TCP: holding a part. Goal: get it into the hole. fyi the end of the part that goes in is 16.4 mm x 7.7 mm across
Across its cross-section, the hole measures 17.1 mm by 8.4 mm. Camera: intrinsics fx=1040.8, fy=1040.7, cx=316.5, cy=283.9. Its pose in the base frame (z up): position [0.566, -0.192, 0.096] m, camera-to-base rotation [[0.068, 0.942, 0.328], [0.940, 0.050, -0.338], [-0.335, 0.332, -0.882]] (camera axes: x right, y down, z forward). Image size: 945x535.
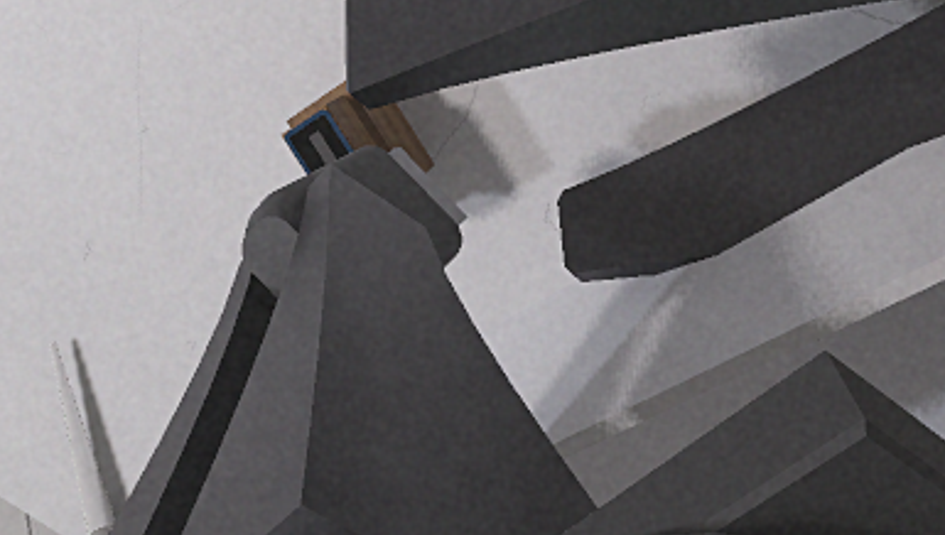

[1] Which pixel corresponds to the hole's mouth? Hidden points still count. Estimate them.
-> (331, 165)
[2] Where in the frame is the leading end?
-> (418, 196)
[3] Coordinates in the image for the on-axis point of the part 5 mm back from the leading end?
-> (409, 203)
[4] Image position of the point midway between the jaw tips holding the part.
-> (331, 240)
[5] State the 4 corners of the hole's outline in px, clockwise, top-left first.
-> (288, 137), (323, 113), (375, 193), (339, 215)
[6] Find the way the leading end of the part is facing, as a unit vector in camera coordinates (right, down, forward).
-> [0.40, -0.29, 0.87]
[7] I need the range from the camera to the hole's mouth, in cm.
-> 19.1 cm
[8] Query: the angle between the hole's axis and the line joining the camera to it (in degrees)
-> 23 degrees
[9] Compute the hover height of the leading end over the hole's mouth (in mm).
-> 12 mm
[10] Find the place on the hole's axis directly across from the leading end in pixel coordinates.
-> (309, 181)
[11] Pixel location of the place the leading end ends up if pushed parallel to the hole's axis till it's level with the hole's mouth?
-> (435, 179)
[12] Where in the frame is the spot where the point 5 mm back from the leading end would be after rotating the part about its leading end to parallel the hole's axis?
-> (411, 204)
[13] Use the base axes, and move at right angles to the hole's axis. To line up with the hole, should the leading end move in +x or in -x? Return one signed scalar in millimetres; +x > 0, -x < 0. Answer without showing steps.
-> -2
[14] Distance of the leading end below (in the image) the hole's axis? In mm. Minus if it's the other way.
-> 1
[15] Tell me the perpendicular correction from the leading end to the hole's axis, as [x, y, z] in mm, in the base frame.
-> [-2.4, -19.2, 0.0]
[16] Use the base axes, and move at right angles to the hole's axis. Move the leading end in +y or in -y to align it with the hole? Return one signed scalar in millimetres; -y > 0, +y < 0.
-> 19
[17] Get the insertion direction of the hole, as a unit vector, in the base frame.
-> [0.00, 0.00, -1.00]
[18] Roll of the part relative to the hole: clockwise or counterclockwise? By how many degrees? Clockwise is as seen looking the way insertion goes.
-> Counterclockwise, 14 degrees
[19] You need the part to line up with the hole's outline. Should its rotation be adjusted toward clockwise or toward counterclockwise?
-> It should be adjusted toward clockwise.
